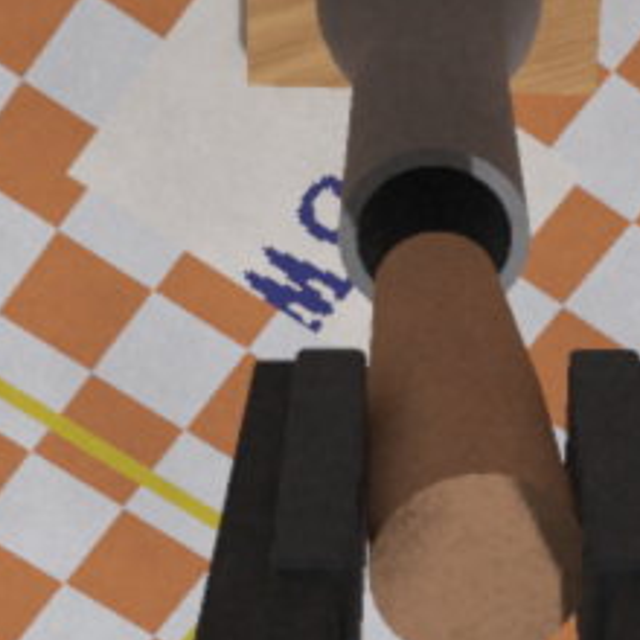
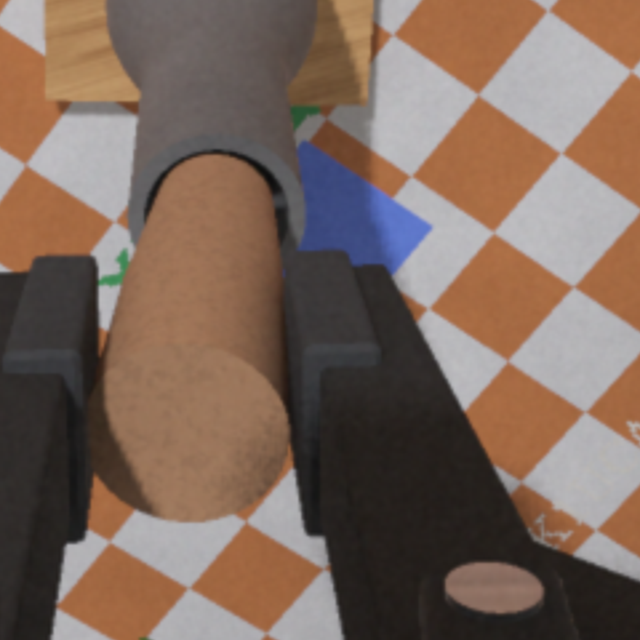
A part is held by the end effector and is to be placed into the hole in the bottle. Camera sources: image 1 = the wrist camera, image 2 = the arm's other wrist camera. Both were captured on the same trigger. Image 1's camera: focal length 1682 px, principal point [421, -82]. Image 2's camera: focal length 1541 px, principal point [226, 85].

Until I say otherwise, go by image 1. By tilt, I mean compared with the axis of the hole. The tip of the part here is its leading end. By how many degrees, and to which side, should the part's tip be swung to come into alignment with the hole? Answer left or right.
4 degrees, right
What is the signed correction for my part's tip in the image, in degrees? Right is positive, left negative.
4°
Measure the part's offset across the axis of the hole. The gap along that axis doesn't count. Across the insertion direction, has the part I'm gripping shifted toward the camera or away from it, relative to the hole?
It has shifted away from the camera.
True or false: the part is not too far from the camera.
False
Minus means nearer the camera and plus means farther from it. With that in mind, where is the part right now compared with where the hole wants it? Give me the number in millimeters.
+3 mm
